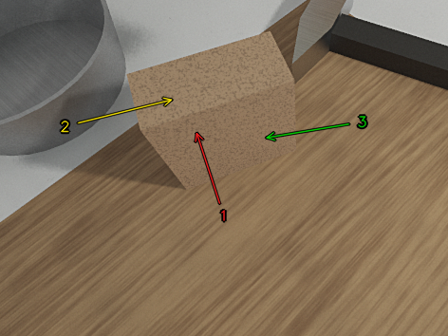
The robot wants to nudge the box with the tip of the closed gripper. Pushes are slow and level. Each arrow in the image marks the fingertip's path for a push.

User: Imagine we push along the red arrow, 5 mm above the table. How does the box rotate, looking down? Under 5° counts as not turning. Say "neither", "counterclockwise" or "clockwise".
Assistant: clockwise
